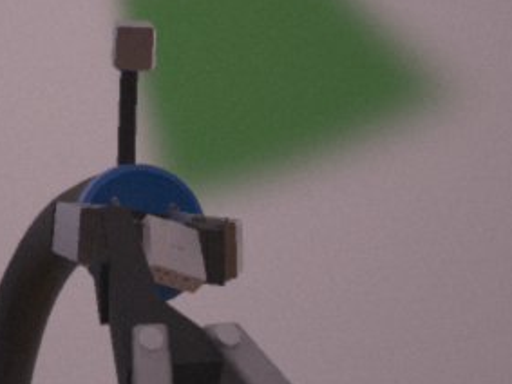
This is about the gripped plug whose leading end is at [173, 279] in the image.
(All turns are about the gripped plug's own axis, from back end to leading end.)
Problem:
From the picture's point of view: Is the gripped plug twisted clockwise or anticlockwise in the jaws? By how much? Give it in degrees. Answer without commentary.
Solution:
Clockwise, 16 deg

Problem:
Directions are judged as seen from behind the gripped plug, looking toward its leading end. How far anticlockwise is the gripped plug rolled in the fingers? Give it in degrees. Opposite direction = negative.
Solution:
16

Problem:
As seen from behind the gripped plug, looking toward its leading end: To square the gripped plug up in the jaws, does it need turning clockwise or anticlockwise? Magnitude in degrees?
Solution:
Clockwise, 16 deg

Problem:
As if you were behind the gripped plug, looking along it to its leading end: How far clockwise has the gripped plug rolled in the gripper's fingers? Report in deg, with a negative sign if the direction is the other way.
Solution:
-16
